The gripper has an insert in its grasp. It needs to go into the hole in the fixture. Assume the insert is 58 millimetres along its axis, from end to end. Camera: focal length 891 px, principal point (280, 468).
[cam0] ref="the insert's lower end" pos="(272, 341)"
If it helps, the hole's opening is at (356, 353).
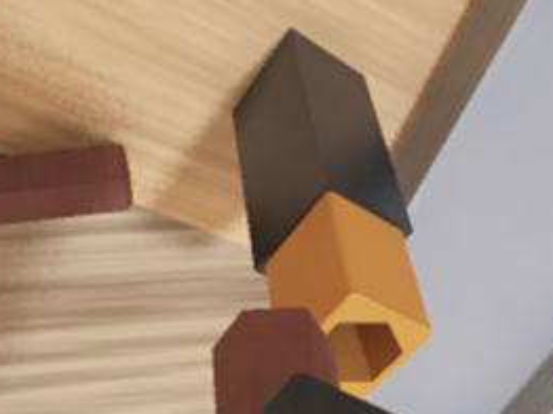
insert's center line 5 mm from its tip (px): (274, 363)
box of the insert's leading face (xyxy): [222, 307, 321, 373]
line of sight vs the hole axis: 46.7°
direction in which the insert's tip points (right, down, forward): [-0.09, -0.81, 0.58]
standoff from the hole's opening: 25.7 mm
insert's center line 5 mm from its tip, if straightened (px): (275, 362)
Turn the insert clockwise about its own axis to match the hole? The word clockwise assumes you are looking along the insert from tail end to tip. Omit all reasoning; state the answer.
yes
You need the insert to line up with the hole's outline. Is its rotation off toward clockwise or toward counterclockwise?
It's off toward counterclockwise.
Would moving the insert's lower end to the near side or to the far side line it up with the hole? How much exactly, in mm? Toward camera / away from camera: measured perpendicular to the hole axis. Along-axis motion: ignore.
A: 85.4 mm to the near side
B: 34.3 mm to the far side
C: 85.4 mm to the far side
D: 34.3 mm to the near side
B
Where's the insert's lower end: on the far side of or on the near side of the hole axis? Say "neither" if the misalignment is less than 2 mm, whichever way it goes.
near side
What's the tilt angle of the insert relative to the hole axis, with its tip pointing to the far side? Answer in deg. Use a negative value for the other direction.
-1.4
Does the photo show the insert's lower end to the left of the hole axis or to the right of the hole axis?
left
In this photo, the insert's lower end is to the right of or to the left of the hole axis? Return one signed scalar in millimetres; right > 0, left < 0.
-15.5
